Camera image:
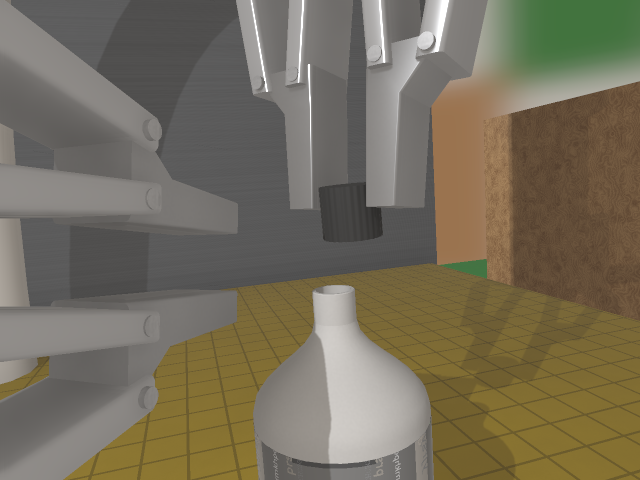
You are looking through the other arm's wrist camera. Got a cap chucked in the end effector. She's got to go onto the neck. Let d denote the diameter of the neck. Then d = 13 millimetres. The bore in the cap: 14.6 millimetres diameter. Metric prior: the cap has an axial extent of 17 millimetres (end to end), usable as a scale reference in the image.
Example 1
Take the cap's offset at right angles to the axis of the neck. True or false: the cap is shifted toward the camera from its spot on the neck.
False
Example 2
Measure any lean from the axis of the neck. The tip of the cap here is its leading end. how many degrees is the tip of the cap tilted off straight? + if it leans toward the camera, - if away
-2.7°
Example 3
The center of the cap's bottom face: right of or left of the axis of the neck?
Right
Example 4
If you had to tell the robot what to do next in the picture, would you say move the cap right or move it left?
I'd say move it left.
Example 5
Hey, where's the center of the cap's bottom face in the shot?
(353, 236)
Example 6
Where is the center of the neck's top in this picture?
(333, 289)
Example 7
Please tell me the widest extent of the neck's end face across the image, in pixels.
43 px
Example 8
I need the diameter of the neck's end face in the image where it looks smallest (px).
10 px
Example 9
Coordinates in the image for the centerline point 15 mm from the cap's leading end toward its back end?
(349, 190)
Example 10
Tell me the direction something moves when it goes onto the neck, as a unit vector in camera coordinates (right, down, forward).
[0.07, 0.99, 0.13]
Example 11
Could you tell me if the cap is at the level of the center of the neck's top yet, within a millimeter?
No
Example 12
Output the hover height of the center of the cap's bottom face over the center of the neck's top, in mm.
14.6 mm
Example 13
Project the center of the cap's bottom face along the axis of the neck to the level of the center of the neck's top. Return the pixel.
(355, 280)
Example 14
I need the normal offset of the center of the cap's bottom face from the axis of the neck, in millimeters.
12.7 mm
